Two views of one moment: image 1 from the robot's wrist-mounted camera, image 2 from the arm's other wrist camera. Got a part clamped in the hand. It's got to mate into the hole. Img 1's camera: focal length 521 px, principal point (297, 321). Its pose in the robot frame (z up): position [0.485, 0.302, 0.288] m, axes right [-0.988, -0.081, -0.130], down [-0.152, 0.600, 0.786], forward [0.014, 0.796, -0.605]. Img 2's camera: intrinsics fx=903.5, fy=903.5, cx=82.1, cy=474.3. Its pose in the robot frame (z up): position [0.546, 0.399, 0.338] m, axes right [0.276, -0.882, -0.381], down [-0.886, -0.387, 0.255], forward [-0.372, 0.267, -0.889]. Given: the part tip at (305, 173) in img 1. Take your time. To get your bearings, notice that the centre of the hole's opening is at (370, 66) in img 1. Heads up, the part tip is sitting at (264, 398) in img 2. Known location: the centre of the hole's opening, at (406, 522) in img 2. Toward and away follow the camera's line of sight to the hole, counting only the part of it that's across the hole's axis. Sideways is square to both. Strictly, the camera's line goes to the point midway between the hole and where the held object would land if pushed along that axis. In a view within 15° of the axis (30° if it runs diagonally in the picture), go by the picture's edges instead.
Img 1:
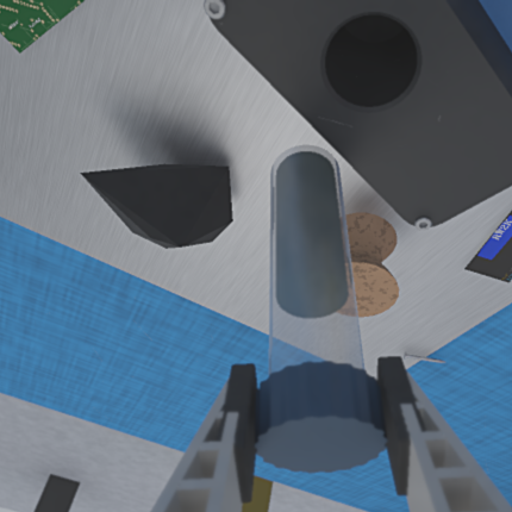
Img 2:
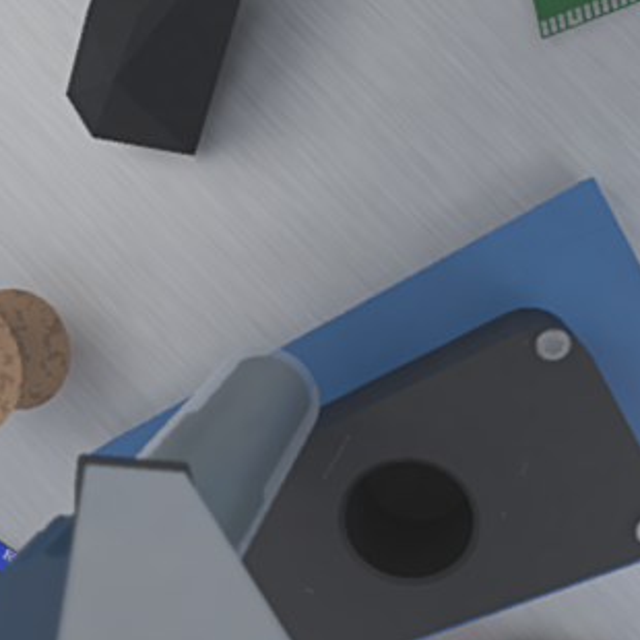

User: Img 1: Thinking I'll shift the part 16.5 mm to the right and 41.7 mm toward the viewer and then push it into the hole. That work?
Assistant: Not yet. Tilt the part's tail end 9 deg to the left, pivoting on its leading end. Then make that move, and slide it straight in.
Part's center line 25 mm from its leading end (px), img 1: (307, 217)
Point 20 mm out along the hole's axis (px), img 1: (367, 99)
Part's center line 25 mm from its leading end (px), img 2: (237, 435)
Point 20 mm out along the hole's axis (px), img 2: (401, 550)
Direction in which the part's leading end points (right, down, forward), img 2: [0.40, -0.40, 0.83]
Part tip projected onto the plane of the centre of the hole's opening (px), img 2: (268, 395)
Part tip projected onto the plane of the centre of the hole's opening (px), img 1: (306, 167)
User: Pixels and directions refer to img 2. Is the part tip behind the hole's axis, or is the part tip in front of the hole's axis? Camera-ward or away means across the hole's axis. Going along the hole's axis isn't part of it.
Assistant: In front
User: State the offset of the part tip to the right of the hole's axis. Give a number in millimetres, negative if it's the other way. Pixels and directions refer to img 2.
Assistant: -43.0
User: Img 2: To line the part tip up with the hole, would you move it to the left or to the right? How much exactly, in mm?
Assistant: 43.0 mm right
